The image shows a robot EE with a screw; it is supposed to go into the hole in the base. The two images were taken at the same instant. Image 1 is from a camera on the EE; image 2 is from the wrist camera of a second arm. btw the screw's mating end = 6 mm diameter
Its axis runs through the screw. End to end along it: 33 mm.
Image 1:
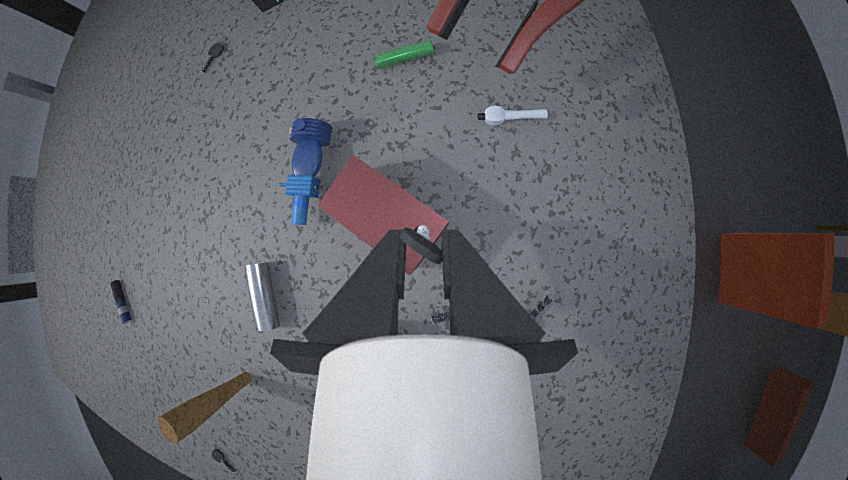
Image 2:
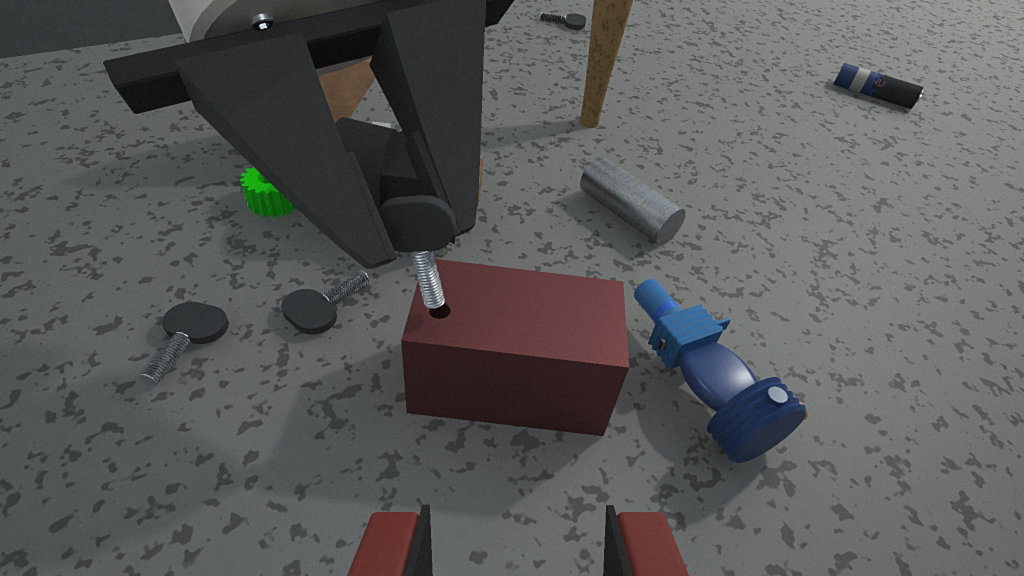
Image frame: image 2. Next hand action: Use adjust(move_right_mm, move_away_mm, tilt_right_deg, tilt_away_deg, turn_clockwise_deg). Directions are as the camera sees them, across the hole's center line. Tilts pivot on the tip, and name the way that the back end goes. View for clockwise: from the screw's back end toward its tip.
adjust(1.3, 1.4, 11, -11, 0)
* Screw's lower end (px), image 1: (423, 230)
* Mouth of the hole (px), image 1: (420, 232)
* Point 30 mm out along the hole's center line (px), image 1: (413, 231)
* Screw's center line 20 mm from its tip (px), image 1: (422, 241)
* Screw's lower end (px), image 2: (434, 302)
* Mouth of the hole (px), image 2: (439, 310)
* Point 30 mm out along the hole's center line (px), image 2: (439, 231)
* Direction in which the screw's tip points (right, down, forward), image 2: [0.12, 0.81, 0.58]
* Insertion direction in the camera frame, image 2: [-0.09, 0.69, 0.71]
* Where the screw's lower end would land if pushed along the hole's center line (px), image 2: (434, 313)
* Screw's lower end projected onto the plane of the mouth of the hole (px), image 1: (423, 230)
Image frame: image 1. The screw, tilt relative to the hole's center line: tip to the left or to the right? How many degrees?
5.0° left
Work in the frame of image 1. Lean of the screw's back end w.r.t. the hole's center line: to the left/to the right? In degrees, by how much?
5.0° right
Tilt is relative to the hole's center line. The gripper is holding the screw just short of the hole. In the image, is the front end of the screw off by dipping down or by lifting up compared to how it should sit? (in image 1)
up
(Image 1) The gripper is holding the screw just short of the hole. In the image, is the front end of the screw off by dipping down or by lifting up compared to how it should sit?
up
